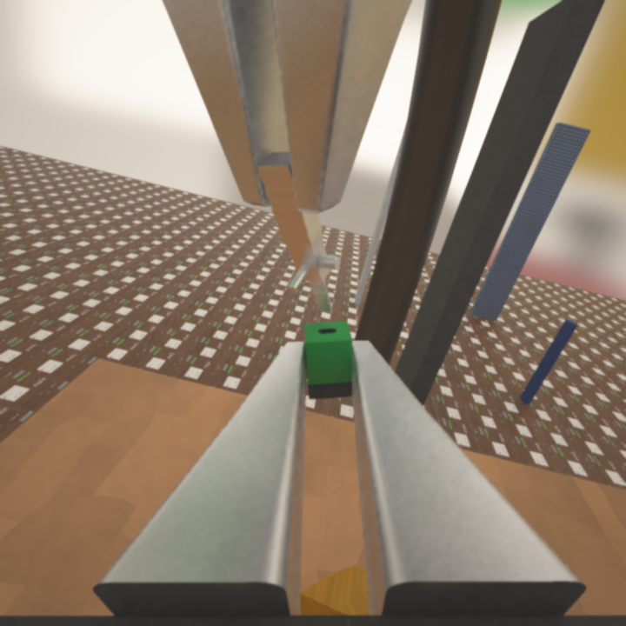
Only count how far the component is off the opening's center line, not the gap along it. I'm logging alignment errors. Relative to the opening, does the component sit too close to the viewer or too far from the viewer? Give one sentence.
It sits too far from the viewer.
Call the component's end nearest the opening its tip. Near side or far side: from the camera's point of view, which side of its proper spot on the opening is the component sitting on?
Far side
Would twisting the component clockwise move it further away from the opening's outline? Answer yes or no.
Yes
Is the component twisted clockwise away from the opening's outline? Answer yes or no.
Yes
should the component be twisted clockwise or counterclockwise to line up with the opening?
counterclockwise
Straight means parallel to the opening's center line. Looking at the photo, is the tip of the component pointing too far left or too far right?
It's pointing too far right.
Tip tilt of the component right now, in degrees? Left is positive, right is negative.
-11°
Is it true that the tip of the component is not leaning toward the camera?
Yes
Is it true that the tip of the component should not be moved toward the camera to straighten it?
No
